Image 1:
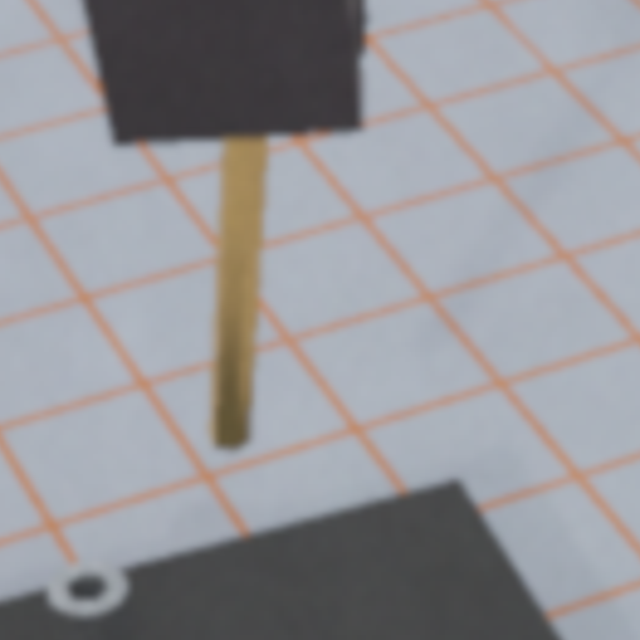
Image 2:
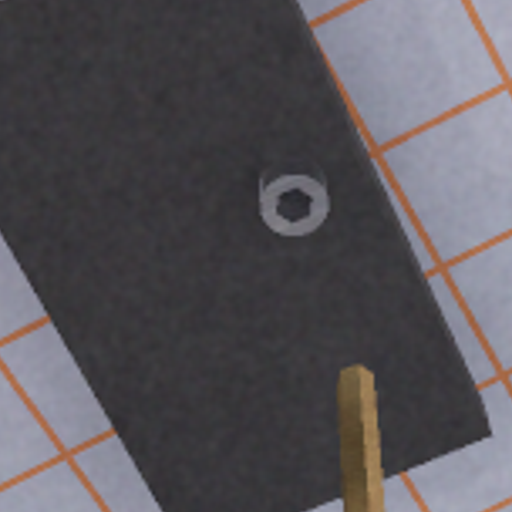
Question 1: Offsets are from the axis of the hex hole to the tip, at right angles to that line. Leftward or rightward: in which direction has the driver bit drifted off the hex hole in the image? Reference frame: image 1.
Rightward
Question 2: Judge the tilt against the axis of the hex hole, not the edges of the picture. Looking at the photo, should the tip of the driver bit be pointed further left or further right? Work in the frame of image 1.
It should be pointed further right.
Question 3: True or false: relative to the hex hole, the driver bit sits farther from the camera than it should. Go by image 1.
True
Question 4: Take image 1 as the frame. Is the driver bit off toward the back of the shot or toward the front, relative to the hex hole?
Toward the back
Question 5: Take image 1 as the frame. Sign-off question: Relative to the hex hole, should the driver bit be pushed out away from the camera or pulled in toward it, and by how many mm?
In toward the camera, 4 mm
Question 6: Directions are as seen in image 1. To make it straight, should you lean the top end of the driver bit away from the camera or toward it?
away
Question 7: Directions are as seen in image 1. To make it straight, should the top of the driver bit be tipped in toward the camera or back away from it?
It should be tipped 3 degrees back away from the camera.
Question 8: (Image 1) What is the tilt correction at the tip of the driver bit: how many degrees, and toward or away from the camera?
3° toward the camera
